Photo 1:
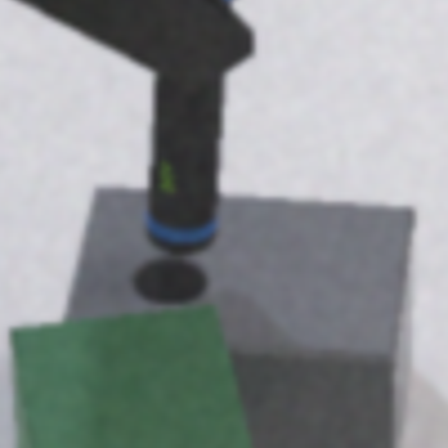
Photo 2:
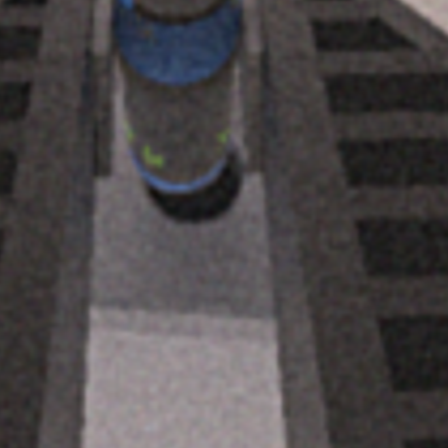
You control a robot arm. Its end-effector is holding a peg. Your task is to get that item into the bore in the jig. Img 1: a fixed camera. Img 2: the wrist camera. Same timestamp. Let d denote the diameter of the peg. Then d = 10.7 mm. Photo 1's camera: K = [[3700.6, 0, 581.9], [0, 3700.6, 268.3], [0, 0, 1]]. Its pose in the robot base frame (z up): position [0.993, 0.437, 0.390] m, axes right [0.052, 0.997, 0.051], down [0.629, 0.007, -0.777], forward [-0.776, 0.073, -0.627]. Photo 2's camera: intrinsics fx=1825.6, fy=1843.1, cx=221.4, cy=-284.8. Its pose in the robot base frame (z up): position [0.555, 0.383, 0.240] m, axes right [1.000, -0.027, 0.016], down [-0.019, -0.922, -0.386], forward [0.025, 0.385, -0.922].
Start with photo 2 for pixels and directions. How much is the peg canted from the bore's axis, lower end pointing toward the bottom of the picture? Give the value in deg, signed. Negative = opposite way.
4
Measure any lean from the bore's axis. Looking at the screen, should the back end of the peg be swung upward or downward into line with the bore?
downward
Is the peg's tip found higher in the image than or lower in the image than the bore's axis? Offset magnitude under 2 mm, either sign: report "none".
none
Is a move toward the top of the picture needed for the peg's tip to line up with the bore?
no
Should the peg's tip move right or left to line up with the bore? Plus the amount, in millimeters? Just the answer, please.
1.8 mm right
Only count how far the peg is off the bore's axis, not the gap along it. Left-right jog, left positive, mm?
-1.8 mm
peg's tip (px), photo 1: [180, 236]
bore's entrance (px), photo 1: [170, 280]
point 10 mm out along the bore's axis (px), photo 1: [169, 228]
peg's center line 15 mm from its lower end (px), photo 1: [185, 157]
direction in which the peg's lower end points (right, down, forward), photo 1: [-0.11, 0.77, 0.62]
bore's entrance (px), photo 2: [195, 170]
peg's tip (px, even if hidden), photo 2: [178, 145]
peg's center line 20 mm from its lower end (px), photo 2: [178, 97]
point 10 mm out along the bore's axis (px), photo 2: [195, 155]
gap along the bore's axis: 7.2 mm
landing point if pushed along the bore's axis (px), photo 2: [179, 156]
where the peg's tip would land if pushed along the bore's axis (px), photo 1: [181, 273]
